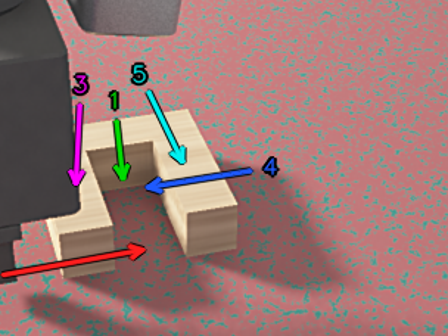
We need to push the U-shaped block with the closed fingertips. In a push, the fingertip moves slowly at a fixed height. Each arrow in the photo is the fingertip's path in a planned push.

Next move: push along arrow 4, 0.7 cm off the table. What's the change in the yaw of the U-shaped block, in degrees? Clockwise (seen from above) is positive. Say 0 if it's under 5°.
0
